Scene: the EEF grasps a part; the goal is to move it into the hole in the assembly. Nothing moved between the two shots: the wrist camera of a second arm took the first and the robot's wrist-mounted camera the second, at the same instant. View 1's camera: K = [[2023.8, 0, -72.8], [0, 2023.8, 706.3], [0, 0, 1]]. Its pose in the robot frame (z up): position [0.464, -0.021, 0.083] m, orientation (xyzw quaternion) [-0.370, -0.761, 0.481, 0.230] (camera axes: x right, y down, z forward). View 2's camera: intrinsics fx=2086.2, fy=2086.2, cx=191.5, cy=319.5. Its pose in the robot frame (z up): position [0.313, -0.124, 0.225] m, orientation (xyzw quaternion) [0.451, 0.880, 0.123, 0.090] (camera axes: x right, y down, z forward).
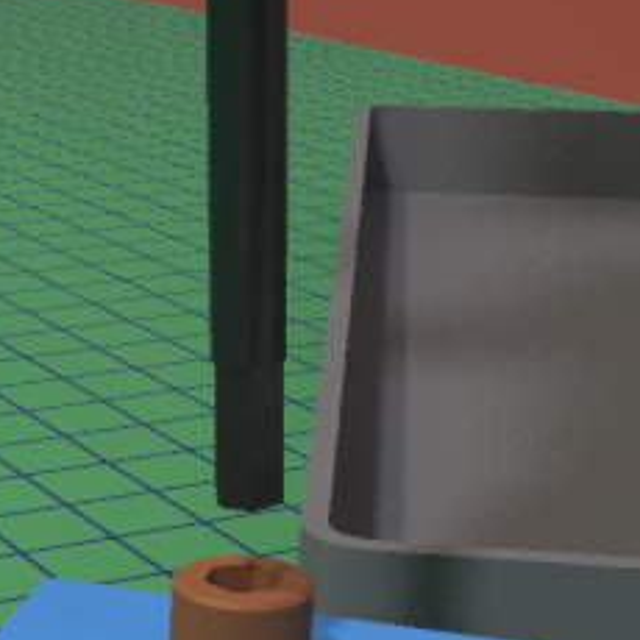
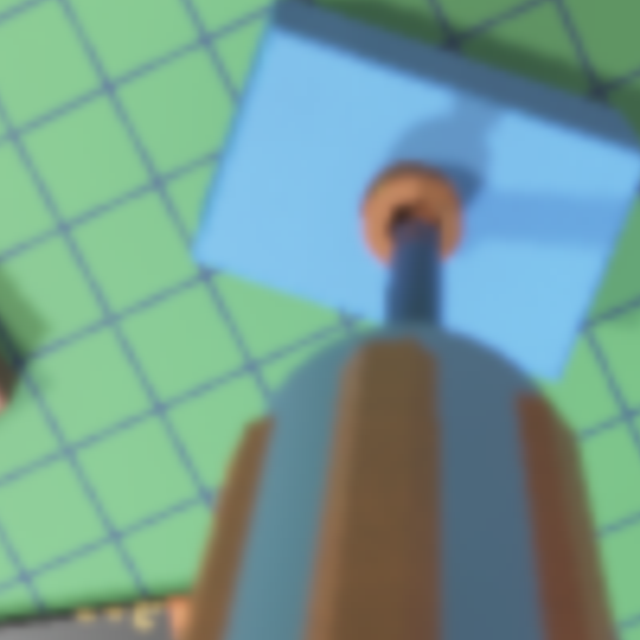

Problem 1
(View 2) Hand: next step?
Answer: Swing the part's back end 3.3° to the right, pivoting on its tip. Roll it 18.4° clockwise, as seen from its back end. Then slide it straight in.
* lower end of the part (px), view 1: (248, 501)
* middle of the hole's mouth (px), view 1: (243, 578)
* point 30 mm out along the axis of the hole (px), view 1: (272, 138)
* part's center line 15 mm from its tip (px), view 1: (247, 284)
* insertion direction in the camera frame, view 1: [0.01, 0.90, 0.43]
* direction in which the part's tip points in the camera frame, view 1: [0.07, 0.91, 0.41]
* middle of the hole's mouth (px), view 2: (413, 226)
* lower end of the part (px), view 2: (416, 241)
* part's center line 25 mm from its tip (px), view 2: (414, 315)
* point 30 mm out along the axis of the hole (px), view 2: (432, 319)
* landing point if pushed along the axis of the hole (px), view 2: (413, 226)
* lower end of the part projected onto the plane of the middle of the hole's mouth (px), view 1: (243, 578)

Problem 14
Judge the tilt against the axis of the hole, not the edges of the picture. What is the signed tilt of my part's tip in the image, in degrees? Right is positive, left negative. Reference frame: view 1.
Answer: 3.7°

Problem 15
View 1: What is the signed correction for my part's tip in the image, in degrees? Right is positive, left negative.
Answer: -3.7°
